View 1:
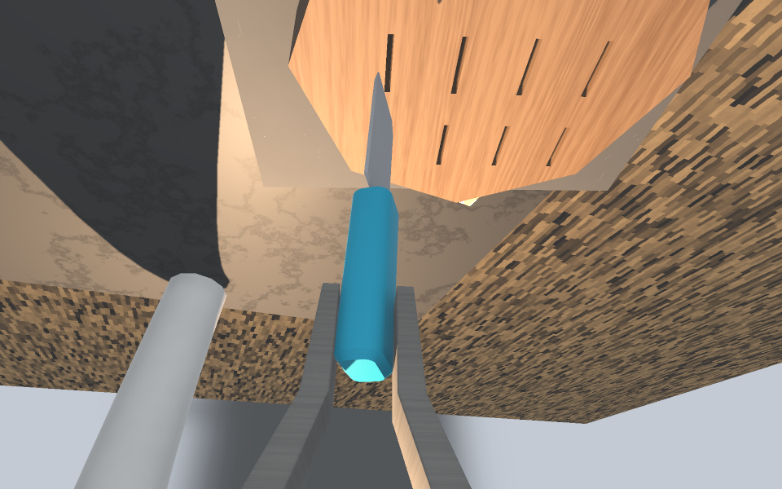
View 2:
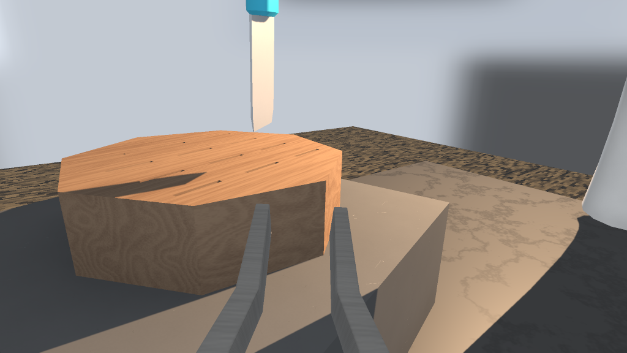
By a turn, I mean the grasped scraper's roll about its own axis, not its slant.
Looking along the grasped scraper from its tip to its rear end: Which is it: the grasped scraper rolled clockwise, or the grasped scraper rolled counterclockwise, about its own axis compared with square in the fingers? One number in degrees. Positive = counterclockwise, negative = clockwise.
-16

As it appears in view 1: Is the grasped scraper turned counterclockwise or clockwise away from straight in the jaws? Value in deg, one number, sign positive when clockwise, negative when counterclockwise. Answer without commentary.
-16
